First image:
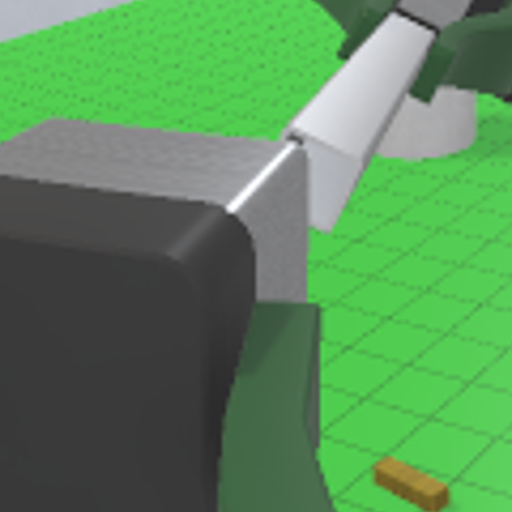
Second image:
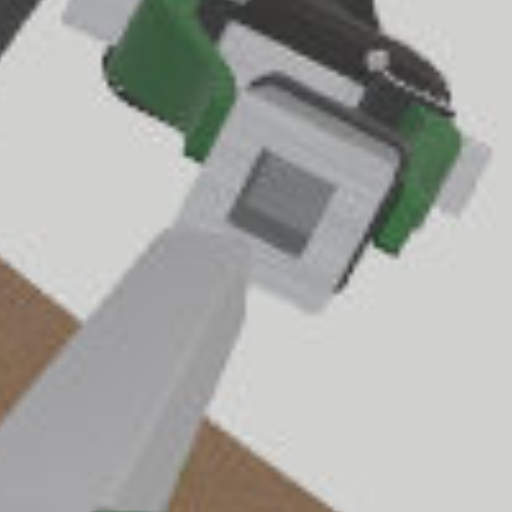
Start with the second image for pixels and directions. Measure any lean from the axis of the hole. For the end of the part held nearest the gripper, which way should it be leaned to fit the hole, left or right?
left

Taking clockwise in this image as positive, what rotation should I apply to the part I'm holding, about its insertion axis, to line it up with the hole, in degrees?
+22.6°

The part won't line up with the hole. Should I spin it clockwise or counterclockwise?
Spin it 22.6° clockwise.

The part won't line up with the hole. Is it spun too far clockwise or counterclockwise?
It's spun 22.6° too far counterclockwise.

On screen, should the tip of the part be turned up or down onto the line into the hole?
down

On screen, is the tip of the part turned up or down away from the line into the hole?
up

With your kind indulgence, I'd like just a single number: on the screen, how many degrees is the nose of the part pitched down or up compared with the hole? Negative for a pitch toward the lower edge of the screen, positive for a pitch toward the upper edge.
+3.0°

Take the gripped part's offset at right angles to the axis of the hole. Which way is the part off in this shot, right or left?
It's off to the left.

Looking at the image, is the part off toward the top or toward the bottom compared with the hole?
It's off toward the bottom of the image.

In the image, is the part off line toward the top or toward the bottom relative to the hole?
Toward the bottom

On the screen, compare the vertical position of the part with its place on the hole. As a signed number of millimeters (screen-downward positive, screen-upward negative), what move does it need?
-3 mm
